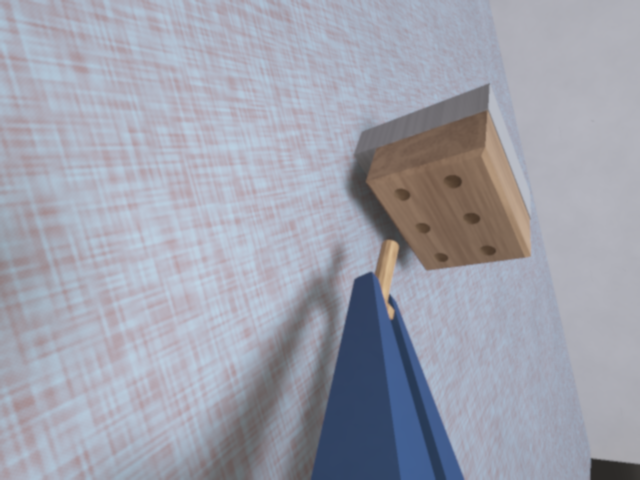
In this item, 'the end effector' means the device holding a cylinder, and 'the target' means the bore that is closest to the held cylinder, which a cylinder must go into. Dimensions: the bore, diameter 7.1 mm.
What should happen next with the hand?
It's lined up and straight, so push it straight in.

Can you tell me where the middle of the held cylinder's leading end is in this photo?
(390, 245)

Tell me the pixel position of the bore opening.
(401, 194)

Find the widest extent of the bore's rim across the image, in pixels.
17 px

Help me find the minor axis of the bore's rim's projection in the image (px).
12 px

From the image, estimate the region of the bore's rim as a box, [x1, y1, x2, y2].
[393, 188, 410, 200]

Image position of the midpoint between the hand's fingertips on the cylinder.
(375, 287)

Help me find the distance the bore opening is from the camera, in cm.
17.7 cm

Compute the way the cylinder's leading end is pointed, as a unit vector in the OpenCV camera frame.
[0.27, -0.75, 0.60]

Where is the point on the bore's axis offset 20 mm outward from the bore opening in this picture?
(393, 229)

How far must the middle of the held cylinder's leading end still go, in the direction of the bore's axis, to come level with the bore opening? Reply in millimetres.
28.3 mm

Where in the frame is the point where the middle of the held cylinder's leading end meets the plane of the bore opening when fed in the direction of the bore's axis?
(401, 194)
